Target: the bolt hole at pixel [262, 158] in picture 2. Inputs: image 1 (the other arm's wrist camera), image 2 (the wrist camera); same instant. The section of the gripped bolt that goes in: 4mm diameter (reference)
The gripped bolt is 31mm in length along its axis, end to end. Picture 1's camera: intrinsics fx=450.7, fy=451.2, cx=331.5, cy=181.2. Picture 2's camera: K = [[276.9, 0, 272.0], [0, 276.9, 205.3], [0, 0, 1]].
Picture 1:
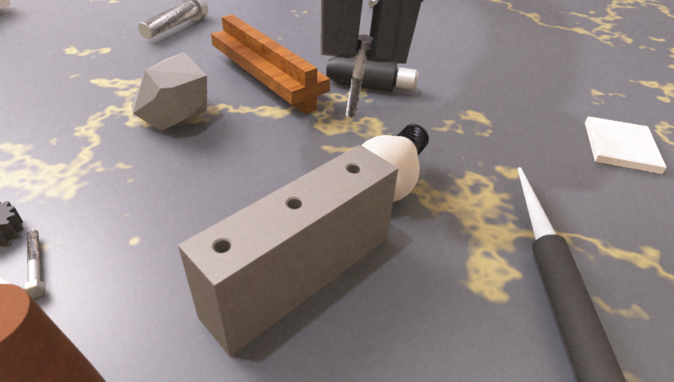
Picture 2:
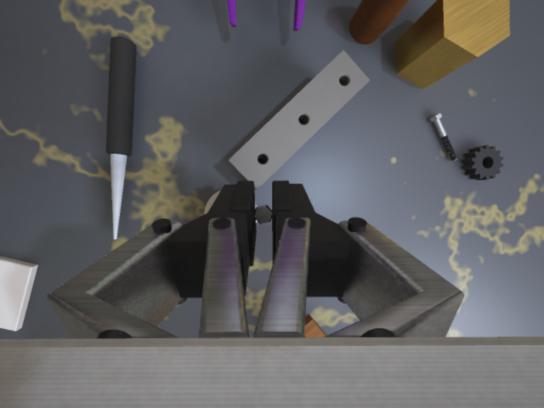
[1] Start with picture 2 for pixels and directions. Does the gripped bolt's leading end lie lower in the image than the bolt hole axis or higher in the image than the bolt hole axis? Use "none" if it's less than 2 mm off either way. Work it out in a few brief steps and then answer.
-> Tip at [265, 208], bolt hole at [262, 158]
Gap along the axis ≈ 7.1 mm
Pushed straight in, it lands at [264, 208]
Its miss has a component of 49.2 px toward the bottom of the picture
Scale that way ≈ 2.11 px/mm
Offset = 49.2 / 2.11 = 23.3 mm
Answer: lower
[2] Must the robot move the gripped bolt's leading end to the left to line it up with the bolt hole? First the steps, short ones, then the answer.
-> Tip at [265, 208], bolt hole at [262, 158]
Gap along the axis ≈ 7.1 mm
Pushed straight in, it lands at [264, 208]
Its miss has a component of 1.9 px to the right
Scale that way ≈ 2.1 px/mm
Offset = 1.9 / 2.1 = 0.9 mm
Answer: yes
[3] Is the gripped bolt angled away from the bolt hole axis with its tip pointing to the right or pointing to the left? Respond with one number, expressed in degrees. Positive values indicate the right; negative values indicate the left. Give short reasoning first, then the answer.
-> Tip at [265, 208]
30 mm back along its center line: [263, 214]
If it were straight, that would be at [271, 214]
The difference has a component of 7.6 px to the left
At about 2.89 px/mm, that's 7.6 / 2.89 = 2.6 mm
Its tail end leans asin(2.6 / 30) = 5° that way, so its tip points to the right
Answer: 5
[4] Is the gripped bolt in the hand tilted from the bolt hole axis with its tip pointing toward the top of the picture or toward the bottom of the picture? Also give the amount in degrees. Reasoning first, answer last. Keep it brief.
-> Tip at [265, 208]
30 mm back along its center line: [263, 214]
If it were straight, that would be at [271, 214]
The difference has a component of 0.1 px toward the bottom of the picture
At about 2.89 px/mm, that's 0.1 / 2.89 = 0.0 mm
Its tail end leans asin(0.0 / 30) = 0° that way
Answer: 0°
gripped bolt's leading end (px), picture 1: [350, 115]
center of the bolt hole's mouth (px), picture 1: [353, 168]
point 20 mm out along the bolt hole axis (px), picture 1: [357, 120]
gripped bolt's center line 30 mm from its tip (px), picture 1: [363, 40]
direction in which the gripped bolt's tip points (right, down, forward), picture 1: [-0.12, 0.76, 0.64]
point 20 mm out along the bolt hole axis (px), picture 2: [265, 152]
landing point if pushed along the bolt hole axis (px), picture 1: [349, 131]
